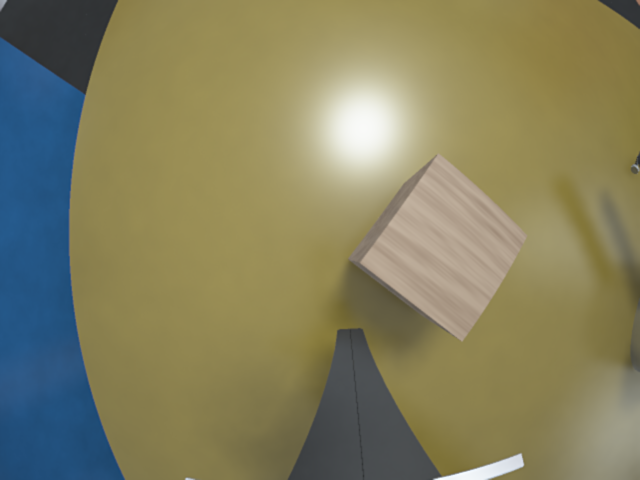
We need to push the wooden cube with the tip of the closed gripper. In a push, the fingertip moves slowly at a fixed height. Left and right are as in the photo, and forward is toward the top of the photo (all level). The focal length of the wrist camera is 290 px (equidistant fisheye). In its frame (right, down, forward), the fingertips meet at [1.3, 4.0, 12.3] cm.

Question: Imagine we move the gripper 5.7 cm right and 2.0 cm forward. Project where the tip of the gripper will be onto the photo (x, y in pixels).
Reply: [468, 284]

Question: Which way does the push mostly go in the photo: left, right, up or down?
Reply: right

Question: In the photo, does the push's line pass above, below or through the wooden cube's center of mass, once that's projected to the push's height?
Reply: Below it

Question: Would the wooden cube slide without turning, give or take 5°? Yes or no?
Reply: No

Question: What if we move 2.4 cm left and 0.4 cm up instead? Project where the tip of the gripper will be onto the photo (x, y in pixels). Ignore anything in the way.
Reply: [294, 334]

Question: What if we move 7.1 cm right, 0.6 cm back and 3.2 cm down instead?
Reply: [461, 320]

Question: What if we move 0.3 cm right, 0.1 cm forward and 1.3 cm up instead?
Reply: [358, 337]

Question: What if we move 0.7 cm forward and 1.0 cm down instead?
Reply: [347, 311]
